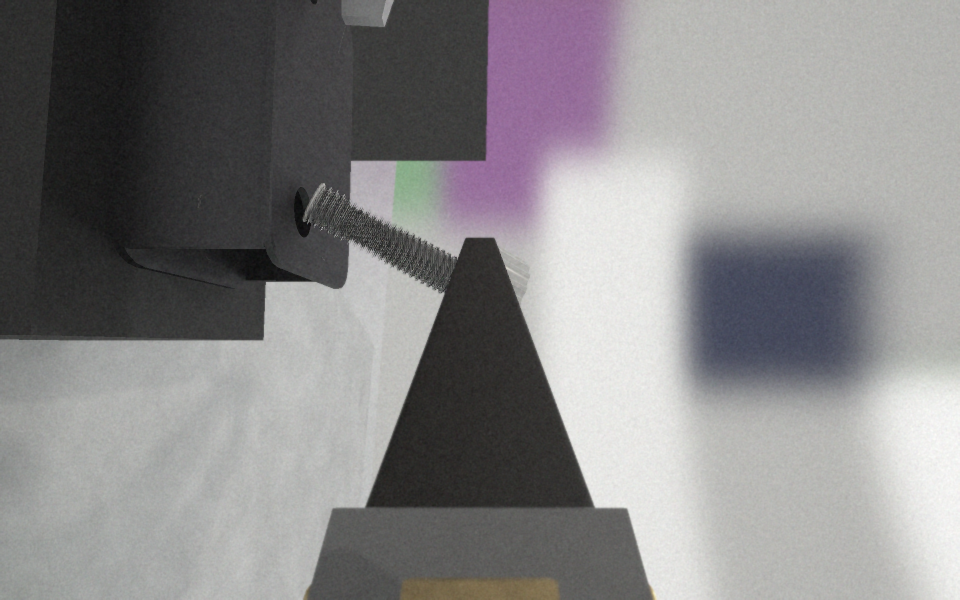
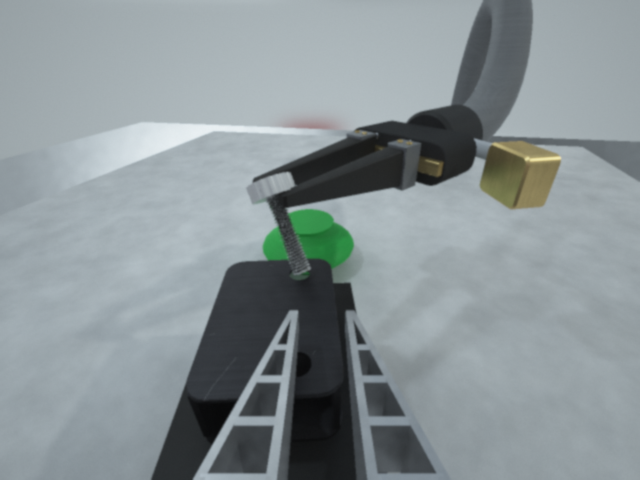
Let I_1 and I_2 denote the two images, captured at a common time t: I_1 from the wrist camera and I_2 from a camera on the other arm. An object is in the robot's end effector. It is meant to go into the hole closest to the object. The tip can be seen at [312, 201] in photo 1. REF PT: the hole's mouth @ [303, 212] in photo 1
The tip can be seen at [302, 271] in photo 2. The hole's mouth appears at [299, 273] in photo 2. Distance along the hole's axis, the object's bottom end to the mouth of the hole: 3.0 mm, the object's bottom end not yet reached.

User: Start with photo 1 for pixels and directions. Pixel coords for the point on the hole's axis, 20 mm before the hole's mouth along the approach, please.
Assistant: [377, 212]
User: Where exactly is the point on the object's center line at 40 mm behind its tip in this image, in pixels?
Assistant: [443, 272]
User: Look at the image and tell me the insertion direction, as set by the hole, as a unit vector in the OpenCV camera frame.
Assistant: [-1.00, 0.00, 0.00]
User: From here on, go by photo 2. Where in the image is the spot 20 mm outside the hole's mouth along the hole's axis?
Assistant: [297, 247]
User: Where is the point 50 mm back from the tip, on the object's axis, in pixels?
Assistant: [274, 196]
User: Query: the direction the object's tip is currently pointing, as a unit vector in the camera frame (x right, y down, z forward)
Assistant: [0.34, 0.94, 0.08]
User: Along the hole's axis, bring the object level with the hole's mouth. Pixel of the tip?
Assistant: [302, 275]
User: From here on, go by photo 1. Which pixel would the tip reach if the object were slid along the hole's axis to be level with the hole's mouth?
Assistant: [300, 201]
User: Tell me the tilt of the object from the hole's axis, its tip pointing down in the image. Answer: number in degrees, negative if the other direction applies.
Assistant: -29.8
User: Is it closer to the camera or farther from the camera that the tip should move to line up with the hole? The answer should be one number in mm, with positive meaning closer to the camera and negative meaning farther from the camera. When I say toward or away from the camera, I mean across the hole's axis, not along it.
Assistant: -1
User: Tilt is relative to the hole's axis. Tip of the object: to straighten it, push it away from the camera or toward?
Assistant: Away
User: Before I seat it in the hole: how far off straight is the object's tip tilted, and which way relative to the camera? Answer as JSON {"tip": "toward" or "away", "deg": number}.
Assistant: {"tip": "toward", "deg": 11.9}
